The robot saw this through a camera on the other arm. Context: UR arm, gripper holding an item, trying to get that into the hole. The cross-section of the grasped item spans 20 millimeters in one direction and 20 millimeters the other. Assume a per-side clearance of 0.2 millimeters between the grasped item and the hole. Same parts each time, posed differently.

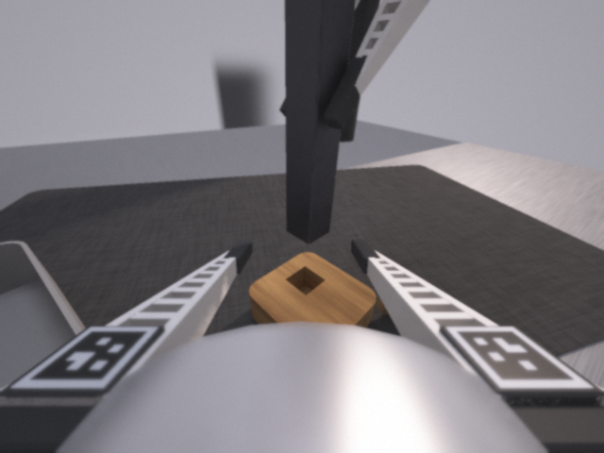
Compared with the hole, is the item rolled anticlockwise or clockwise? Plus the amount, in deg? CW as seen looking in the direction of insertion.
0°

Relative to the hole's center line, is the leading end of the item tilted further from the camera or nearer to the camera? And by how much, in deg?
0°

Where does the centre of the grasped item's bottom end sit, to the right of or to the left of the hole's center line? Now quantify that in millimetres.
0 mm

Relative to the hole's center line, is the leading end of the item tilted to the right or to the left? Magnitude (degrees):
0°

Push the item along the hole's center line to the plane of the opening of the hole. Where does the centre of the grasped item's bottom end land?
(305, 279)

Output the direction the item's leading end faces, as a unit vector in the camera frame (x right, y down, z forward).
[-0.03, 0.84, 0.54]

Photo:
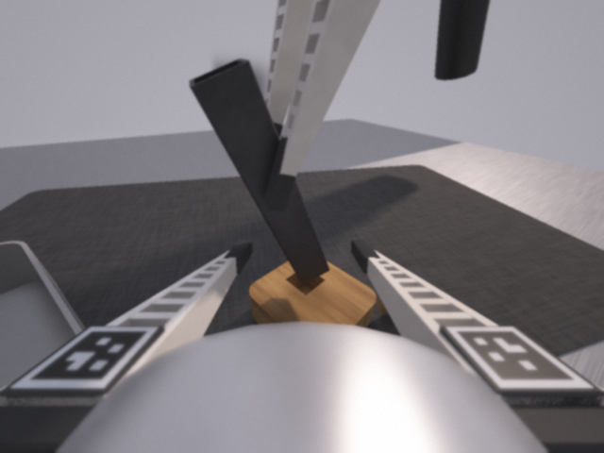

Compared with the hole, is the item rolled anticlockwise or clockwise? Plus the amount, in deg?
25° clockwise

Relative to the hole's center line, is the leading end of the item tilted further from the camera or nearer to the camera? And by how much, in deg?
13° further

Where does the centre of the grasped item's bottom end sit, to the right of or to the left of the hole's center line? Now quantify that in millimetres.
3 mm right

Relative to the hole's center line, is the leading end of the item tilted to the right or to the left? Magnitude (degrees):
18° right

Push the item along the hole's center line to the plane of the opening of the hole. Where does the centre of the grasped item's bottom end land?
(308, 288)

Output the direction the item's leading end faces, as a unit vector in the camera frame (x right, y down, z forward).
[0.30, 0.69, 0.66]

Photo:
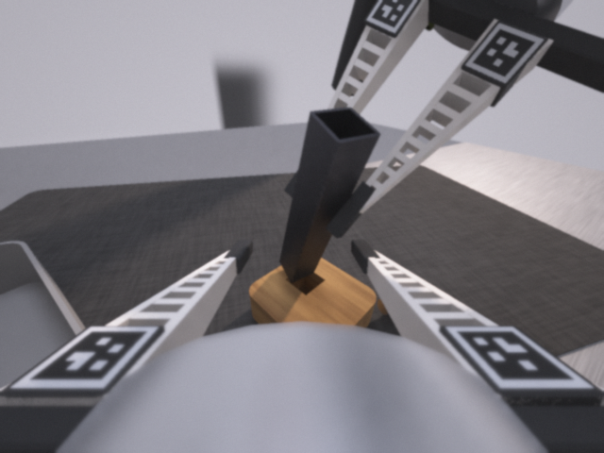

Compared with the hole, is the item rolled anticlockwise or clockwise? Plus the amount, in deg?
14° clockwise

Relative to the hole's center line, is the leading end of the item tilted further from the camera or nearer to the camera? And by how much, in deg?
20° further

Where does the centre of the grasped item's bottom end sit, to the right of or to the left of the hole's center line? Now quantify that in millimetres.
7 mm left

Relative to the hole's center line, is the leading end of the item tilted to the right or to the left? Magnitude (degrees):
9° left

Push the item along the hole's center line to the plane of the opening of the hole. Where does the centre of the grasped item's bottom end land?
(296, 271)

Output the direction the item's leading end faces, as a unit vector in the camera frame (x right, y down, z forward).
[-0.17, 0.60, 0.78]

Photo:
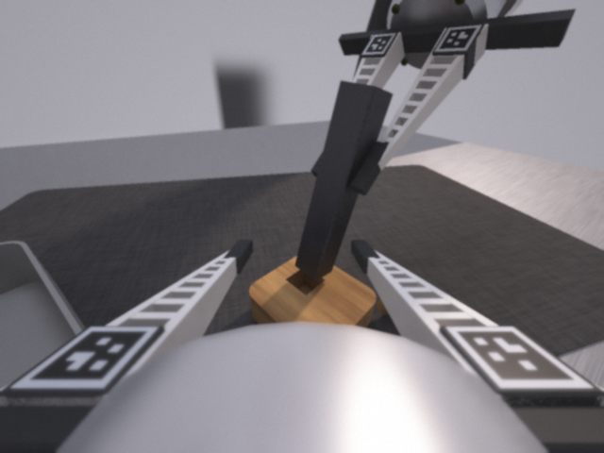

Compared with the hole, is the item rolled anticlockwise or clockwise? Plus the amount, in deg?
0°

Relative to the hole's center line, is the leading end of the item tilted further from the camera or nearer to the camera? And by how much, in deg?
5° nearer

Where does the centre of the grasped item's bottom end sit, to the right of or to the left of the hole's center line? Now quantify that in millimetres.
5 mm right

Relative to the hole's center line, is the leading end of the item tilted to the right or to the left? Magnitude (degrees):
10° left

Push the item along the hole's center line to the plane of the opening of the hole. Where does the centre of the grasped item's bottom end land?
(312, 277)

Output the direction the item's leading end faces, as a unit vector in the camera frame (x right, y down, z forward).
[-0.21, 0.86, 0.47]

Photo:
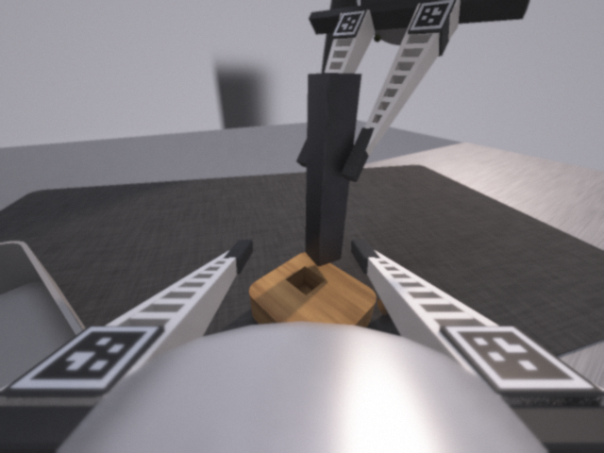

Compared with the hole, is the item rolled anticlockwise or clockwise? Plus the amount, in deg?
18° clockwise

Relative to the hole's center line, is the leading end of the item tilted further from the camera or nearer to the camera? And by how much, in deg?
2° nearer

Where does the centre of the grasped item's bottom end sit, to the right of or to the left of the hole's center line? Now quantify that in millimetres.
11 mm right

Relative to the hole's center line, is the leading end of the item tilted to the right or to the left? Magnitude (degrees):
2° right

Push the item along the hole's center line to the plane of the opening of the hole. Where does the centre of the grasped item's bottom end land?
(321, 267)

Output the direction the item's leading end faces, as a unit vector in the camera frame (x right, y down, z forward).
[0.00, 0.86, 0.51]

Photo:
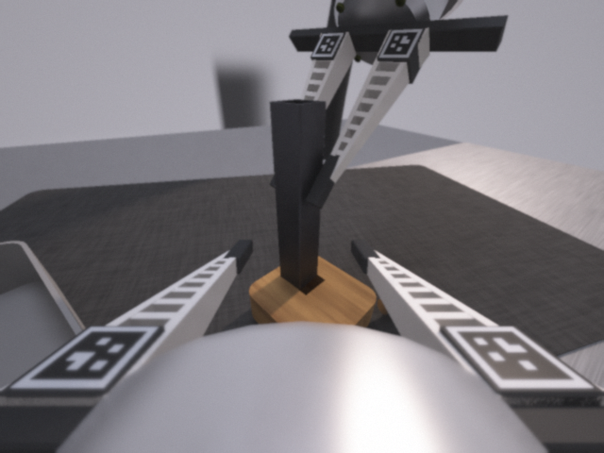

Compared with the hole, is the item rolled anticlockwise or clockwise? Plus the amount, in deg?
3° anticlockwise

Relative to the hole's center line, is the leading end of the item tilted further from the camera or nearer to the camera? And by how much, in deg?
0°

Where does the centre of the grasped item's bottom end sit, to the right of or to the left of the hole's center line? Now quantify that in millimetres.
5 mm left

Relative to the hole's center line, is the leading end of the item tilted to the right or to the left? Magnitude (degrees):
2° right

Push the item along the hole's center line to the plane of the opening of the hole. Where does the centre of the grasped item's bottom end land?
(298, 275)

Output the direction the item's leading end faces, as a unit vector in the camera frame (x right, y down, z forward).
[0.00, 0.84, 0.54]

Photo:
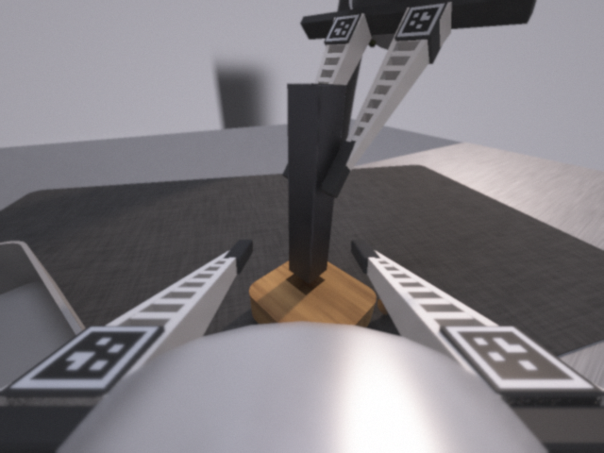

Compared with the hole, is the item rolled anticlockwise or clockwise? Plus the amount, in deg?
2° anticlockwise

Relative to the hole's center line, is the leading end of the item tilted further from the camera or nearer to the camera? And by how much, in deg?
0°

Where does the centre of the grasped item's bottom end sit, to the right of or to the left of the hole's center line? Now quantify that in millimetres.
1 mm right

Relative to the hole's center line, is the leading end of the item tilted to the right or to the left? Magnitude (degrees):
0°

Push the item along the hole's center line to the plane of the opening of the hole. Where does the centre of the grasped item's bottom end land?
(307, 277)

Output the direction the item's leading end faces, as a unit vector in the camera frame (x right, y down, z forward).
[-0.02, 0.84, 0.54]

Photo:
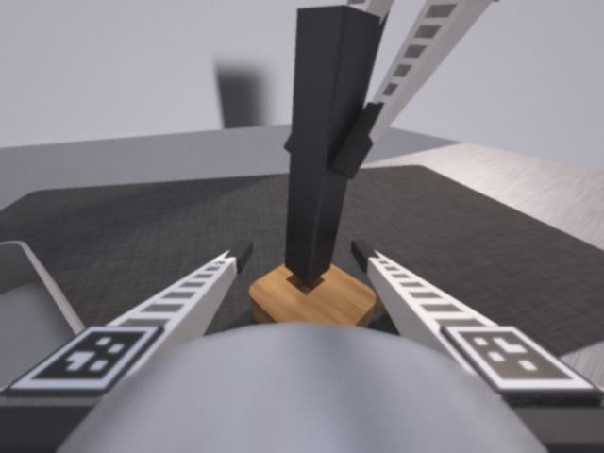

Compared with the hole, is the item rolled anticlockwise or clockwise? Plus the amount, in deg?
1° clockwise

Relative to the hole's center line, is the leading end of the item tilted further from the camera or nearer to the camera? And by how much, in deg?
2° further

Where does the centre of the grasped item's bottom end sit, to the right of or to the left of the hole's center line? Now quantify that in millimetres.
1 mm right

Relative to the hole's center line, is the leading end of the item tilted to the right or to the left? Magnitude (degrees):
3° left

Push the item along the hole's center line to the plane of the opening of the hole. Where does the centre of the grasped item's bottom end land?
(305, 299)

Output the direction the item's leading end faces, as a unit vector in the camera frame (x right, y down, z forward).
[-0.08, 0.82, 0.57]
